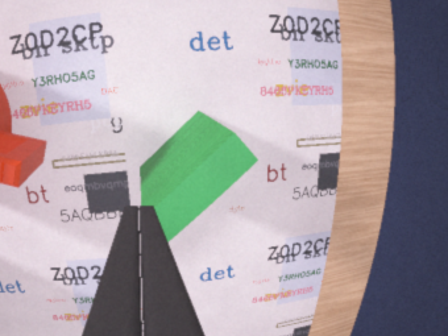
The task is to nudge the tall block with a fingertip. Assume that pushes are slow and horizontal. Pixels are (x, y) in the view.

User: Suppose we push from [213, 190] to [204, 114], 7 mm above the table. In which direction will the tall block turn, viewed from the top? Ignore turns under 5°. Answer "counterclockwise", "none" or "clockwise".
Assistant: counterclockwise
